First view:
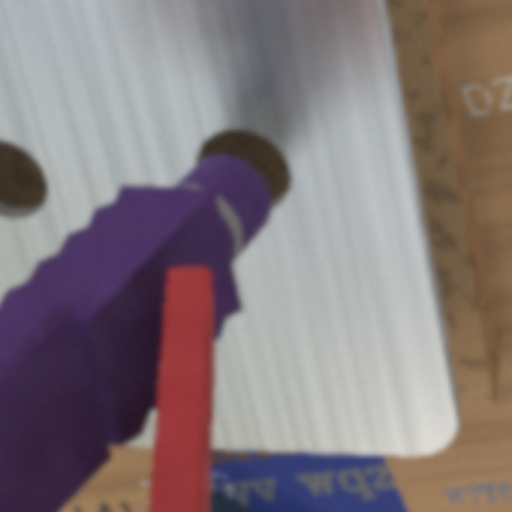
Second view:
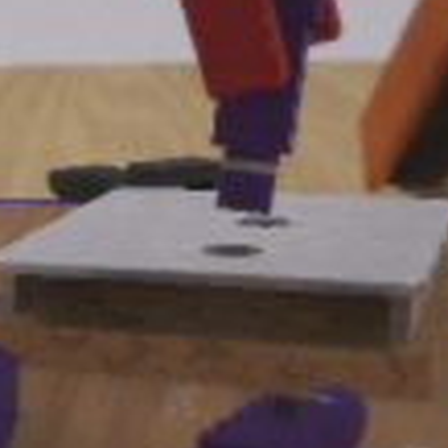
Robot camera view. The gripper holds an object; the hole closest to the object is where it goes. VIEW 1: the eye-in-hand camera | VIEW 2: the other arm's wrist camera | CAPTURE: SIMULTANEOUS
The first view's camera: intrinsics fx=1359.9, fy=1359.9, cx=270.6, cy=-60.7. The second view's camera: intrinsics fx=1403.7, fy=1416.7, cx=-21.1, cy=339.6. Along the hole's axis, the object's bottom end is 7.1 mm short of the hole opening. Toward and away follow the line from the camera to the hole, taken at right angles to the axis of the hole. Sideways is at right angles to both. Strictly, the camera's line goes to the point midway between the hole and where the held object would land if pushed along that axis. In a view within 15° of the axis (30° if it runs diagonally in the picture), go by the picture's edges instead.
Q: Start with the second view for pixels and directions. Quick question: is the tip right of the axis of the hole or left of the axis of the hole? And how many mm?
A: Right, 1.6 mm

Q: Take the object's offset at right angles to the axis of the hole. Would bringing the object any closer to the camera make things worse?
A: Yes

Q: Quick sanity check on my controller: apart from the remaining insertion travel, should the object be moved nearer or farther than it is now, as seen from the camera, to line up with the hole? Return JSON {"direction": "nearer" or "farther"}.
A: {"direction": "farther"}

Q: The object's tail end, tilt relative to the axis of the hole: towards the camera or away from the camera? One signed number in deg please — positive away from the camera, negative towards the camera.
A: 9

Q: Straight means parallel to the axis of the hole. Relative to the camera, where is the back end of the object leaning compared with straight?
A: Away from the camera

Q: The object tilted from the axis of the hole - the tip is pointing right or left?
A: Left

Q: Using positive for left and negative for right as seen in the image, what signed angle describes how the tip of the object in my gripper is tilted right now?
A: 7°
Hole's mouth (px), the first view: (243,172)
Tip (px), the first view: (231,194)
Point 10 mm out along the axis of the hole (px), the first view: (217,225)
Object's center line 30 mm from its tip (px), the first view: (72,363)
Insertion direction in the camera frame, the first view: [0.25, -0.41, 0.88]
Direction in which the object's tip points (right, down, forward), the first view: [0.43, -0.33, 0.84]
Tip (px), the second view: (242,212)
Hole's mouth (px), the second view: (232,250)
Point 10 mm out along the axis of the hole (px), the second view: (233,193)
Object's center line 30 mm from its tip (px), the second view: (269,36)
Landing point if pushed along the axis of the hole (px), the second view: (241,252)
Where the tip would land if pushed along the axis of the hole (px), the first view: (249,157)
